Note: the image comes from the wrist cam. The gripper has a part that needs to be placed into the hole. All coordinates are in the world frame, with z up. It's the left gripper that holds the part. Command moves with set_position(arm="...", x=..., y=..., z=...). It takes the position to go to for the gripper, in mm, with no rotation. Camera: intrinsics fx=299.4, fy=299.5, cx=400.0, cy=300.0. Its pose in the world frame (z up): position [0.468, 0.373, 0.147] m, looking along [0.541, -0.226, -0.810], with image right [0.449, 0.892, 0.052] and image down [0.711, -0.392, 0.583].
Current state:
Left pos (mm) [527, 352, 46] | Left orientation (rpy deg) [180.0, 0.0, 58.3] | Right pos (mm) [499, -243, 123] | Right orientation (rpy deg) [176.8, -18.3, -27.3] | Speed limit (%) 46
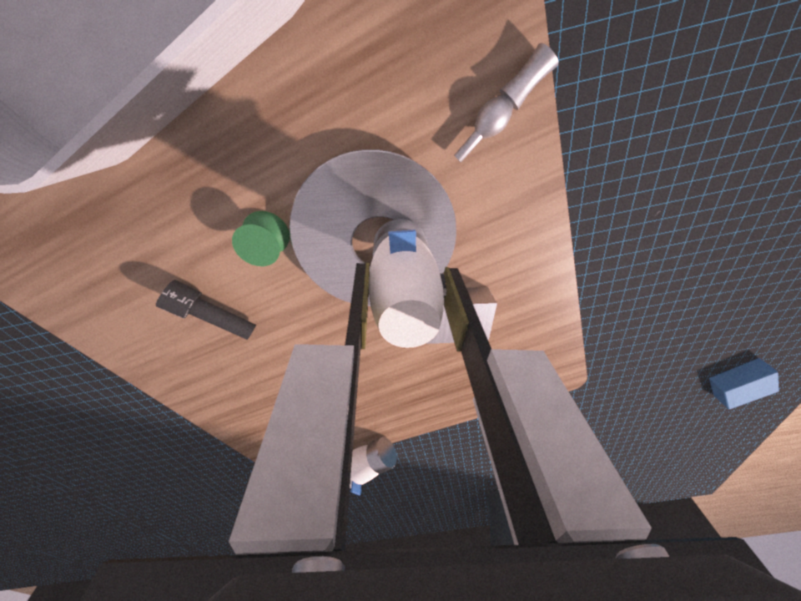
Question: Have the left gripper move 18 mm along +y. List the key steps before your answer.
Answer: Now at [527, 352, 46]
Move by [0, 18, 0]
x: 527 + 0 = 527
y: 352 + 18 = 370
z: 46 + 0 = 46
So: set_position(arm="left", x=527, y=370, z=46)
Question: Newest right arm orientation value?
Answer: [176.8, -18.3, -27.3]
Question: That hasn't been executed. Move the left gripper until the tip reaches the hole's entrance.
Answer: set_position(arm="left", x=523, y=343, z=45)
